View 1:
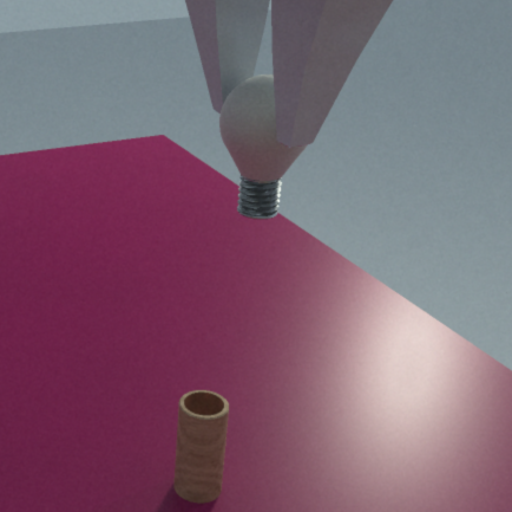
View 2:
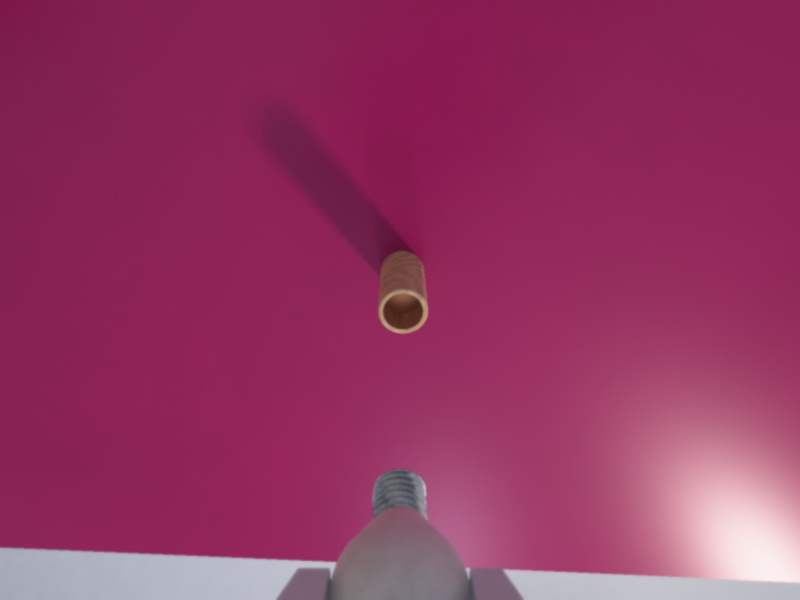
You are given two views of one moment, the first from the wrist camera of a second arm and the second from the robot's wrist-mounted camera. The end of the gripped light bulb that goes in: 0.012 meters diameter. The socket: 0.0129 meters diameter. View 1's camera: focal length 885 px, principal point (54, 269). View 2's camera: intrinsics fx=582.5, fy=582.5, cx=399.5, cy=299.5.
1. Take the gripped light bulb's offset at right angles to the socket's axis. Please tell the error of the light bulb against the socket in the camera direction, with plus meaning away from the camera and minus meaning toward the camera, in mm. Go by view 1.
+6 mm
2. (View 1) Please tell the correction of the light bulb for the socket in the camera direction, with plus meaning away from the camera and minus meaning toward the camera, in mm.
-6 mm
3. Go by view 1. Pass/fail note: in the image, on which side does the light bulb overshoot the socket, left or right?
Right
